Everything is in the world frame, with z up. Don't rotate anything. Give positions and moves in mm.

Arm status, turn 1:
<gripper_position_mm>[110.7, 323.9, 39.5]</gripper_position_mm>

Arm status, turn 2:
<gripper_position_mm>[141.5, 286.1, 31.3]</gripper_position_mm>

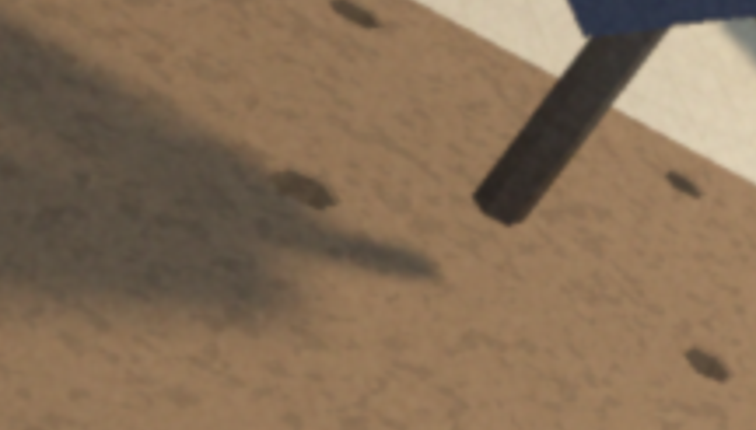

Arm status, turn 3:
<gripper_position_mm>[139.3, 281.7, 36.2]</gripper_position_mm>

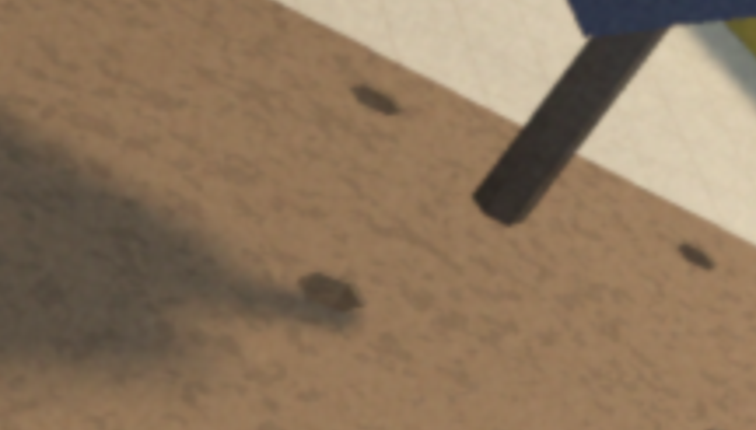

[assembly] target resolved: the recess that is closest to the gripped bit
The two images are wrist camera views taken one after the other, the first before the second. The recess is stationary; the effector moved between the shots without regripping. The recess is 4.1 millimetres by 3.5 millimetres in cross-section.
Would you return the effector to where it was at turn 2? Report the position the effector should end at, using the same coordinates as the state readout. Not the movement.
[141.5, 286.1, 31.3]

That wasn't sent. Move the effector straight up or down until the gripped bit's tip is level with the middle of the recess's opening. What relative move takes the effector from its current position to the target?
[0.0, 0.0, -10.2]
